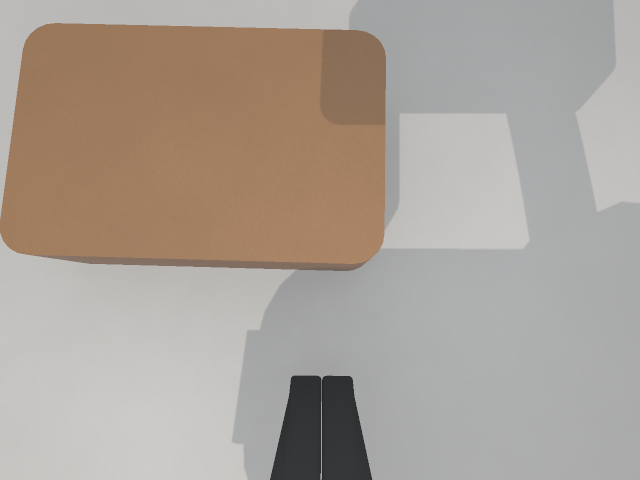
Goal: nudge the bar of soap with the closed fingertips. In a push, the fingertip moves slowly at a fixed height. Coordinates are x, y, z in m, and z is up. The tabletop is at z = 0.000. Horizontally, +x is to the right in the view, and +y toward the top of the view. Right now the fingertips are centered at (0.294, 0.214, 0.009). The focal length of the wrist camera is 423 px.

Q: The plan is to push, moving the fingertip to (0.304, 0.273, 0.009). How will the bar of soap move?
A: It slides, and turns counterclockwise by about 30° (seen from above).
